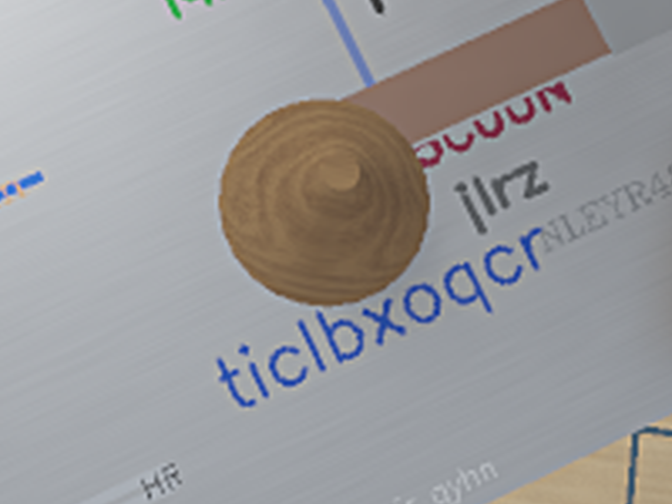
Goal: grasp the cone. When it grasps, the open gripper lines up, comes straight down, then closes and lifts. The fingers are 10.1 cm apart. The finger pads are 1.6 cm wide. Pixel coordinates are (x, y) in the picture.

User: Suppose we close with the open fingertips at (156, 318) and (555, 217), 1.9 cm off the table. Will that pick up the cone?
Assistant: No.
